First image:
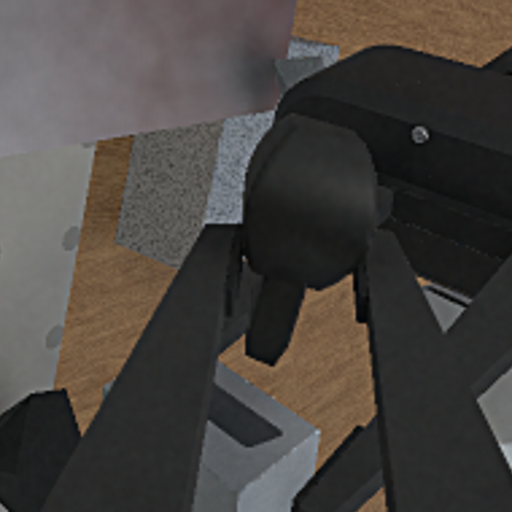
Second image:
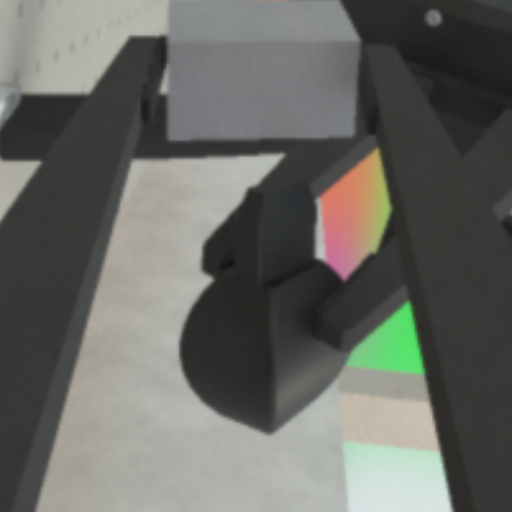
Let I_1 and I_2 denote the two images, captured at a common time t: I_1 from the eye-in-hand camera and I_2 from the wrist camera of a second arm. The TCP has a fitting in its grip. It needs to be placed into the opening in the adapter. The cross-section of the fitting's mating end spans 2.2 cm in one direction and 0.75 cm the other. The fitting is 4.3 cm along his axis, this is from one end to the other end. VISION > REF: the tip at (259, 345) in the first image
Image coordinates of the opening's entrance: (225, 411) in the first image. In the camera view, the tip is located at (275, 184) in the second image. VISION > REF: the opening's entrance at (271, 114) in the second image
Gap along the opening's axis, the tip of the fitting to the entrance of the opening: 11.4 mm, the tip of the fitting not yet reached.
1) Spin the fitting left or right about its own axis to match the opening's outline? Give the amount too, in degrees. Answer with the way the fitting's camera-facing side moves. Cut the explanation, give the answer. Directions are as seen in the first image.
right, 50°
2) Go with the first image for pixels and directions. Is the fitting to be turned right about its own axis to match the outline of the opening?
yes
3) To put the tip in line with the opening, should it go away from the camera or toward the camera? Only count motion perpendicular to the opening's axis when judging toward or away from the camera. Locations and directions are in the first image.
toward
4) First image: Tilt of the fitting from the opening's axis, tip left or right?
left
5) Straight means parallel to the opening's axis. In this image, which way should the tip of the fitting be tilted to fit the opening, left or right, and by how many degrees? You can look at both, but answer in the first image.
Right, 11 degrees
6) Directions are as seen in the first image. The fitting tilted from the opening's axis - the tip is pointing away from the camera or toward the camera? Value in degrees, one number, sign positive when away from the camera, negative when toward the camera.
-16
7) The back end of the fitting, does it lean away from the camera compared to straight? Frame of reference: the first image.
Yes
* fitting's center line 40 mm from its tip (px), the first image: (321, 143)
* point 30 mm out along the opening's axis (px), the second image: (266, 239)
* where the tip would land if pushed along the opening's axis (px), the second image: (277, 133)
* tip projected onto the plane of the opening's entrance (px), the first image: (254, 393)
